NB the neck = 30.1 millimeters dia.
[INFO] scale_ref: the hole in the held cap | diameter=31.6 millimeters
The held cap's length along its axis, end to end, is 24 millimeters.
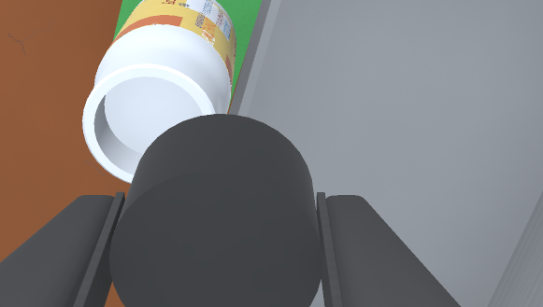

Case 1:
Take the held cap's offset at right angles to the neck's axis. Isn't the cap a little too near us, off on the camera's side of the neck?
No
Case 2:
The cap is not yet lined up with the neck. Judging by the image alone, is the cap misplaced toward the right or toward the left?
Toward the right
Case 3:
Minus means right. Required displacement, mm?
18.1 mm
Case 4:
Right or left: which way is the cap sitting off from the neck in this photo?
right
